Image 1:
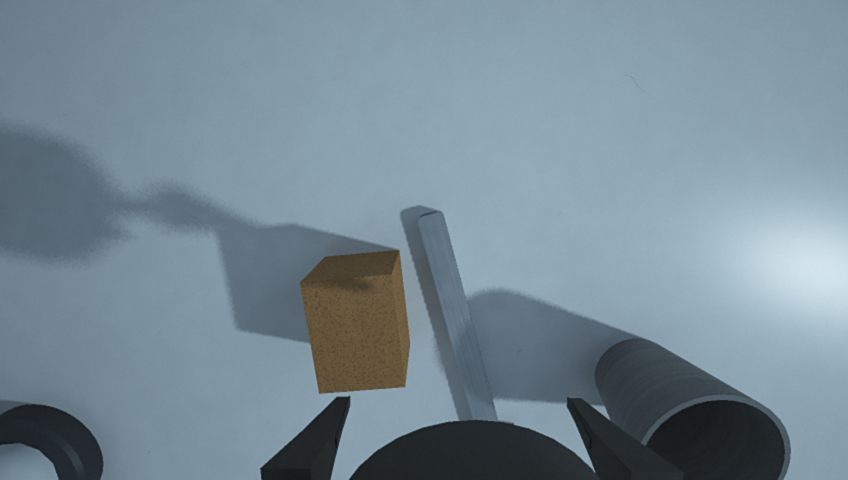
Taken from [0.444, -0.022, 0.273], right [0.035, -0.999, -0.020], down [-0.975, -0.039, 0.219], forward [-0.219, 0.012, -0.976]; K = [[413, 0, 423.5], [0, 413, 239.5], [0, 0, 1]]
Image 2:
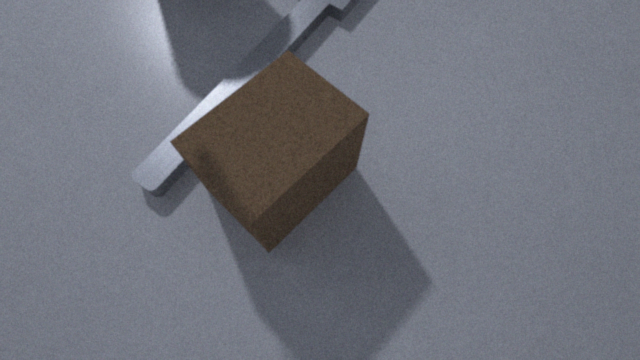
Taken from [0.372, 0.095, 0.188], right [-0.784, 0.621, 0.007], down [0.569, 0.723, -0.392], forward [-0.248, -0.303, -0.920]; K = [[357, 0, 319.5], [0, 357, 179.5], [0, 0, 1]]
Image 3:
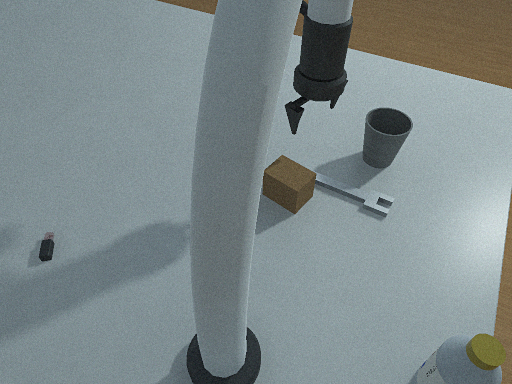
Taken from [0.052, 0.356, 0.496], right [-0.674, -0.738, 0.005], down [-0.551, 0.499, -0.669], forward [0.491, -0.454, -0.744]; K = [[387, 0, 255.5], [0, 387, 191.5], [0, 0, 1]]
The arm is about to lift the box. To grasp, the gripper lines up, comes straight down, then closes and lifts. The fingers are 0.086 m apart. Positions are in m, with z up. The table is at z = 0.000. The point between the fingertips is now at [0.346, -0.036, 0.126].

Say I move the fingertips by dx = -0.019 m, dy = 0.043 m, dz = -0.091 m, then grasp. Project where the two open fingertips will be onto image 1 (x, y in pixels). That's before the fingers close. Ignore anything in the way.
[311, 336] and [448, 337]

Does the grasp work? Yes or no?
Yes
